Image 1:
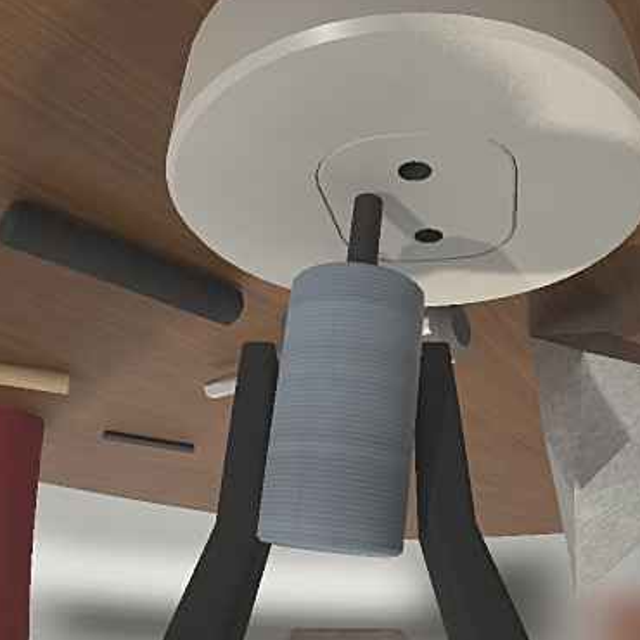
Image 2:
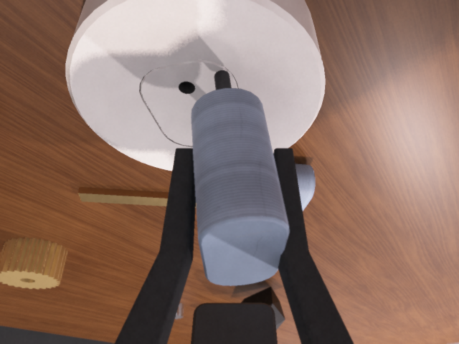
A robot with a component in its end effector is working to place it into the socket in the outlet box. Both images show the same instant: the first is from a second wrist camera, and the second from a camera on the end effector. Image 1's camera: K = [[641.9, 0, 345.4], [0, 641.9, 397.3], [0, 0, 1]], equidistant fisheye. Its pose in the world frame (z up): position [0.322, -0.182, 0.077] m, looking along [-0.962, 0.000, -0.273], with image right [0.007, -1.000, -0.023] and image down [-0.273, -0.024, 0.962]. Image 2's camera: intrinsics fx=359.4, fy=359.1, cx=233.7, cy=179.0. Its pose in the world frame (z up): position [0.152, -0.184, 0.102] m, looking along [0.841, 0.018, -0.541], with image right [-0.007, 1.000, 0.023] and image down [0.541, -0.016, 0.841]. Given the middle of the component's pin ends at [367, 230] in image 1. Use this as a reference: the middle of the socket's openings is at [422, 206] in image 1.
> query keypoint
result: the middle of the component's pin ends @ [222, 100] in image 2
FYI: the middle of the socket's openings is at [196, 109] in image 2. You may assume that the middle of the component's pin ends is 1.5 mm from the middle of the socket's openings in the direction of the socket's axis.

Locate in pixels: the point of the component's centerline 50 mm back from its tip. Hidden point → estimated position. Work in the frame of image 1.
[331, 543]

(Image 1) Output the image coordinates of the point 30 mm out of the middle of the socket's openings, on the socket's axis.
[426, 389]

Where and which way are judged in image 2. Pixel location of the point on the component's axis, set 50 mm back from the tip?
[242, 255]

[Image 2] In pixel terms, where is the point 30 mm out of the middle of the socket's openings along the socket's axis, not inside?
[192, 190]

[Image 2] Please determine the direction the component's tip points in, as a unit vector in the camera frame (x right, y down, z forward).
[-0.11, -0.83, 0.55]

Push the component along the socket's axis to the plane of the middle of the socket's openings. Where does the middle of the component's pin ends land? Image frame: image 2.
[222, 96]

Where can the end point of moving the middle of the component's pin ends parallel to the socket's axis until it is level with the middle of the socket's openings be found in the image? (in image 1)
[367, 222]

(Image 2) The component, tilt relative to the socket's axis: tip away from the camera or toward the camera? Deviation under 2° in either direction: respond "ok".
ok

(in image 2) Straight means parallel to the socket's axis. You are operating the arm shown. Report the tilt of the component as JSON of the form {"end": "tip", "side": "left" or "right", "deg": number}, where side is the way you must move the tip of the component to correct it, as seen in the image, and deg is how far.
{"end": "tip", "side": "right", "deg": 5}

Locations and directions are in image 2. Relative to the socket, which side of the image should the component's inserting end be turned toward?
Right

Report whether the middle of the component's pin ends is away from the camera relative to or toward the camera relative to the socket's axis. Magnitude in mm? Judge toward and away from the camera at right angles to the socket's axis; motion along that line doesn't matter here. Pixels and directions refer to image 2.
toward, 6.1 mm

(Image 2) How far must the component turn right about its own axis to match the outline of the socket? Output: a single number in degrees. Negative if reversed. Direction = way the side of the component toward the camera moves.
-13

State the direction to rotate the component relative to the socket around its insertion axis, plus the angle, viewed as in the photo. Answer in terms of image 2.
counterclockwise, 13°
